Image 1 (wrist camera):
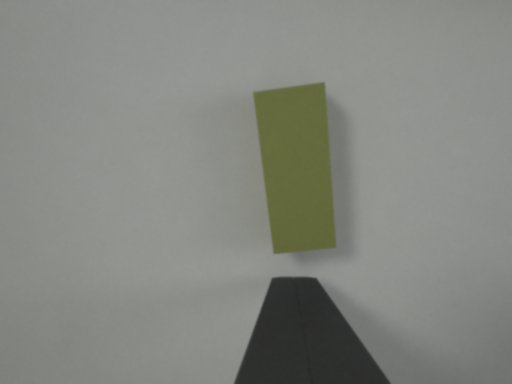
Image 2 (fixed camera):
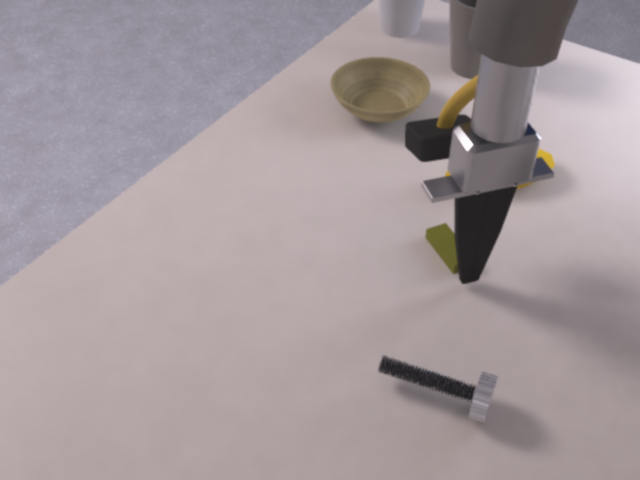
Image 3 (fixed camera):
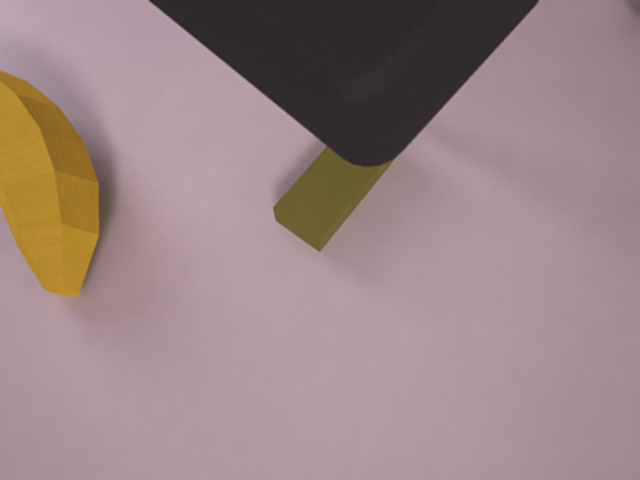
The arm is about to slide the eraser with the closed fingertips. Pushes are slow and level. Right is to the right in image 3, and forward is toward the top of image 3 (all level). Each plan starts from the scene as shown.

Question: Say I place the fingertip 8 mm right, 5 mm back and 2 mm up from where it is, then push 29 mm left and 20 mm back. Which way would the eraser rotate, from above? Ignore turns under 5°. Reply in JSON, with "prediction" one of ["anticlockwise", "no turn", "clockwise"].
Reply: {"prediction": "no turn"}

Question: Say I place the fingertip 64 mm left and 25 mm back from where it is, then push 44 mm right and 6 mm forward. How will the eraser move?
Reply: It slides, and turns clockwise by about 25° (seen from above).

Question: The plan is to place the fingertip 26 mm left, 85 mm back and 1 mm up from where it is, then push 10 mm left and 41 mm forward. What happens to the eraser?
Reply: It slides, and turns clockwise by about 30° (seen from above).

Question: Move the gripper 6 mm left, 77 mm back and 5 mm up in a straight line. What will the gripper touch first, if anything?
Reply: The eraser

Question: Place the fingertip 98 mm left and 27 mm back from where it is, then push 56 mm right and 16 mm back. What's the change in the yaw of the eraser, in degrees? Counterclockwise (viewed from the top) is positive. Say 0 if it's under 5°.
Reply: 29

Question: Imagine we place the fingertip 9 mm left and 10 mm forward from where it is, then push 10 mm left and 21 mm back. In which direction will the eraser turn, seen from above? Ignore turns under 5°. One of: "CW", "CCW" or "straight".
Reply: straight

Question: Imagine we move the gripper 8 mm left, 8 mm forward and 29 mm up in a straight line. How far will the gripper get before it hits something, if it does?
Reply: All the way

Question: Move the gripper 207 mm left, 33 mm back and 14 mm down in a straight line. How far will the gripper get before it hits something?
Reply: About 18 mm
